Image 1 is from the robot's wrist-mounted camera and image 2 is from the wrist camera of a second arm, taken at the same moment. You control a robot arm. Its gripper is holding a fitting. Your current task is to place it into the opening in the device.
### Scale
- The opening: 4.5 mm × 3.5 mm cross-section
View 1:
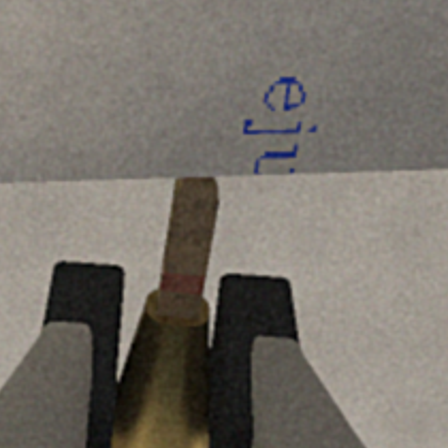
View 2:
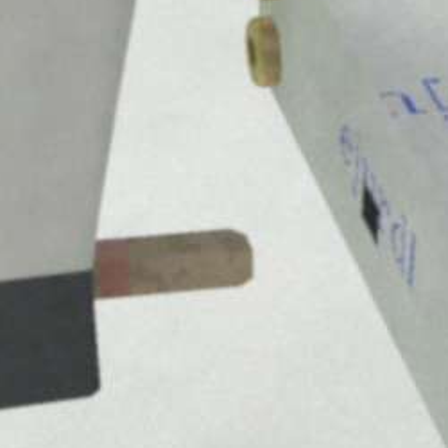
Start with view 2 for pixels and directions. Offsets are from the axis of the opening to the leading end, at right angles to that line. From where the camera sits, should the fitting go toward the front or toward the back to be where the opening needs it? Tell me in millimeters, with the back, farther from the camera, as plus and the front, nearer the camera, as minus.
-2.1 mm
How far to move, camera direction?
2.1 mm toward the camera.
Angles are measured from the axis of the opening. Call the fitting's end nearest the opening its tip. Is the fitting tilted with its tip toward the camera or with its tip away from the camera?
It's tilted 2° with its tip toward the camera.
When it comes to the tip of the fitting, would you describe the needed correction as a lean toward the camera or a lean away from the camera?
Away
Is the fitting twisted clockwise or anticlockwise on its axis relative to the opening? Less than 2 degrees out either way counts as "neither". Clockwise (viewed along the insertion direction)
Anticlockwise
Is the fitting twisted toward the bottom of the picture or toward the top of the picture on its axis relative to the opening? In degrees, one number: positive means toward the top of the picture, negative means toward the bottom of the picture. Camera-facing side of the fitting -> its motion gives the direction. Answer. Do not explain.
11
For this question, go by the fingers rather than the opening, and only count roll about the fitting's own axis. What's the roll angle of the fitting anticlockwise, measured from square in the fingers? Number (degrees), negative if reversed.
0
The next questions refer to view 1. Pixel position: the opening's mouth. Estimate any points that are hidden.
[220, 108]
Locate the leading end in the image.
[198, 181]
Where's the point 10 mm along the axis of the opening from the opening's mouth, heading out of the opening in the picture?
[209, 204]
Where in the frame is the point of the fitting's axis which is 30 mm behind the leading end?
[158, 421]
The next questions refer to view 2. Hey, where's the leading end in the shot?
[250, 255]
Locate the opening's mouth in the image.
[370, 212]
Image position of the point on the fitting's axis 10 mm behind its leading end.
[120, 267]
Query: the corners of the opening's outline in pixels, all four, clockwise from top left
[363, 178], [379, 209], [377, 247], [361, 215]
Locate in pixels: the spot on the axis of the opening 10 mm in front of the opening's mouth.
[244, 228]
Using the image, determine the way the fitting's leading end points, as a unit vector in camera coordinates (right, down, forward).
[0.97, -0.10, 0.21]
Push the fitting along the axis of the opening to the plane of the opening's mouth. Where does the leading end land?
[366, 241]
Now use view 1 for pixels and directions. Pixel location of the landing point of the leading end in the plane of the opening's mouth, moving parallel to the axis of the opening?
[208, 92]
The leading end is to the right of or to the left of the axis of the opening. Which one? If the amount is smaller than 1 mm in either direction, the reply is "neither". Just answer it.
Left
